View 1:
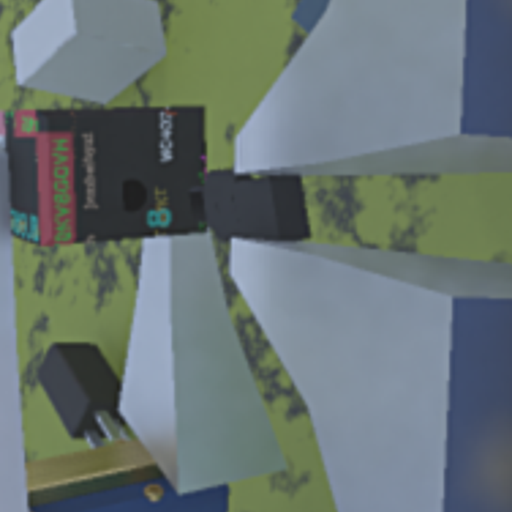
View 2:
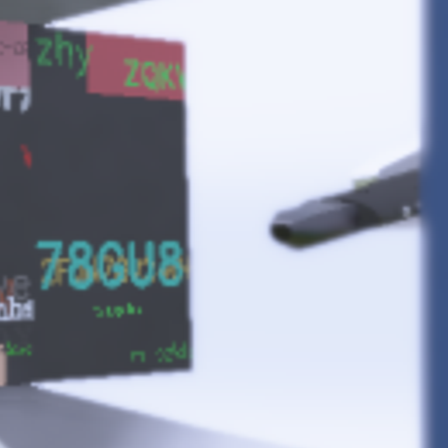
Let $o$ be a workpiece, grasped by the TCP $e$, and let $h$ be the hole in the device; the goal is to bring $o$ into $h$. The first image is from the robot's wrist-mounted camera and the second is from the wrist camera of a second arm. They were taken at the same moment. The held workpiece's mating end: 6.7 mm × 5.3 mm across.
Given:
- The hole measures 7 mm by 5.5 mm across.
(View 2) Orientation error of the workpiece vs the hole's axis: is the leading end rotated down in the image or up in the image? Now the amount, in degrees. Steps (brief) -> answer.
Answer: Leading end at (279, 231)
30 mm back along its center line: (401, 197)
If it were straight, that would be at (417, 231)
The difference has a component of 33.6 px up in the image
At about 6.84 px/mm, that's 33.6 / 6.84 = 4.9 mm
Its back end leans asin(4.9 / 30) = 9° that way, so its leading end points down in the image
Answer: 9 degrees down
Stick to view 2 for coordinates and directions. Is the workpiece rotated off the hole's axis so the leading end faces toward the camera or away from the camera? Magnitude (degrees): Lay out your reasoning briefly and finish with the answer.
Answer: Leading end at (279, 231)
30 mm back along its center line: (401, 197)
If it were straight, that would be at (417, 231)
The difference has a component of 14.2 px away from the camera
At about 6.38 px/mm, that's 14.2 / 6.38 = 2.2 mm
Its back end leans asin(2.2 / 30) = 4° that way, so its leading end points toward the camera
Answer: 4 degrees toward
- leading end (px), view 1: (196, 204)
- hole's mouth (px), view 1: (132, 195)
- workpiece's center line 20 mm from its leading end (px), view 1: (231, 205)
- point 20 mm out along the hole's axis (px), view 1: (173, 202)
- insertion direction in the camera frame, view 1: [-0.39, -0.07, 0.92]
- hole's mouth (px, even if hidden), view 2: (140, 213)
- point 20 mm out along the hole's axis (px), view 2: (251, 214)
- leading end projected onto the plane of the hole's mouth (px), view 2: (141, 230)
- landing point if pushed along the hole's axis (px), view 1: (141, 195)
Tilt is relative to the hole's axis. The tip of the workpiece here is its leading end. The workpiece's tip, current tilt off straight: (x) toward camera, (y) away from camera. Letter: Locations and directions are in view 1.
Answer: y
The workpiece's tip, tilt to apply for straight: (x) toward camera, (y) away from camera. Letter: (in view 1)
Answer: x
